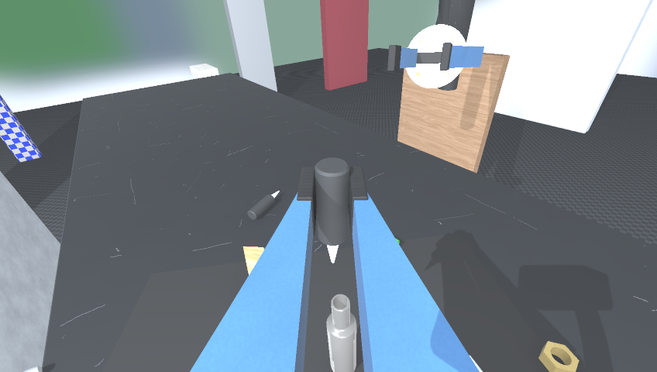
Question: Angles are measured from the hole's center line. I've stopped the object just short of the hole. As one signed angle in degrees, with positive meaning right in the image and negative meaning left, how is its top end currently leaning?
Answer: 2°
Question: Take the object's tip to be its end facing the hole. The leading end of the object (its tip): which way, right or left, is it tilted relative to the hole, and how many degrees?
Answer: Left, 2°
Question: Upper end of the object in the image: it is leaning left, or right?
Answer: right
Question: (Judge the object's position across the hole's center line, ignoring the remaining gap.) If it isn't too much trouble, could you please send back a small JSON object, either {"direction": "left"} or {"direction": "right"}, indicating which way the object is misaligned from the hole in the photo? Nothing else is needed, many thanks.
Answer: {"direction": "left"}
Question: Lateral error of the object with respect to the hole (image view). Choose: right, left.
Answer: Left
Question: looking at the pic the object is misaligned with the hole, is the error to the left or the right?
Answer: to the left
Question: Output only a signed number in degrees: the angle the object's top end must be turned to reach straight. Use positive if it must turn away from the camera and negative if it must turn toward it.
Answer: 2
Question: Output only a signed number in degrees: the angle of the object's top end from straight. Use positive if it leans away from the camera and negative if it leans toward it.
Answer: -2
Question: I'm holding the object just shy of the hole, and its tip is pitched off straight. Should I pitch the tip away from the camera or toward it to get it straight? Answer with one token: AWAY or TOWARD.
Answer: TOWARD
